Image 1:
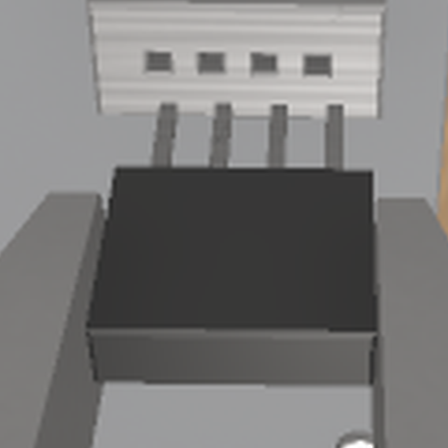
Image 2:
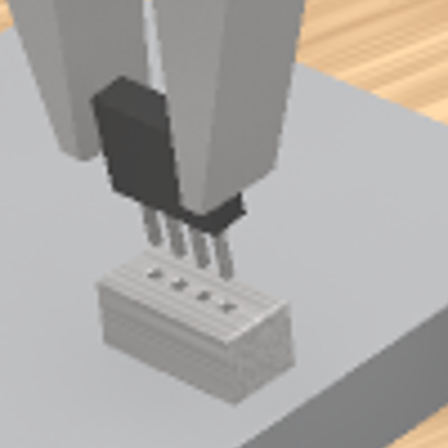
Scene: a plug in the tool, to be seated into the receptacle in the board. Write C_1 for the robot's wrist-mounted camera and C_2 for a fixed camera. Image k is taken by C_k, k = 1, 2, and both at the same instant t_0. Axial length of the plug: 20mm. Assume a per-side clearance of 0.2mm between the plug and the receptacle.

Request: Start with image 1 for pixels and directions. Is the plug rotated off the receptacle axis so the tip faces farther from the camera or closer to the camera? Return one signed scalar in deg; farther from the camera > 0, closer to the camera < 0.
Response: -6
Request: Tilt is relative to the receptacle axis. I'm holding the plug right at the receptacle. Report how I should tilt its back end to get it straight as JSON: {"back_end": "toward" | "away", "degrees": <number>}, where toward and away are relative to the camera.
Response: {"back_end": "toward", "degrees": 6}
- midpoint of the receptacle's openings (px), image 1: [237, 65]
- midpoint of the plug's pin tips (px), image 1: [251, 109]
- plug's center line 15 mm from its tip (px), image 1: [237, 288]
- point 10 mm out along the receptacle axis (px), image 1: [227, 155]
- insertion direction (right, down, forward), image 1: [0.01, -0.57, 0.82]
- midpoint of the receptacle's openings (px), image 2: [191, 289]
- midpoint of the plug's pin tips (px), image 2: [192, 259]
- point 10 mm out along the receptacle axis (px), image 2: [182, 209]
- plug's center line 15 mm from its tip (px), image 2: [166, 146]
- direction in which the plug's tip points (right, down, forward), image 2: [0.07, 0.83, 0.55]
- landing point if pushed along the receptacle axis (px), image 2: [196, 294]
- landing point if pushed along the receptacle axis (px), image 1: [255, 71]
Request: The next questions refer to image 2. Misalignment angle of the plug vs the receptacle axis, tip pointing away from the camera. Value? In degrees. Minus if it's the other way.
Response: 4
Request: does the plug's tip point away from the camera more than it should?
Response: yes
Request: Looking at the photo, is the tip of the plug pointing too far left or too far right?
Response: It's pointing too far right.
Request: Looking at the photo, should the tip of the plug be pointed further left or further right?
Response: It should be pointed further left.
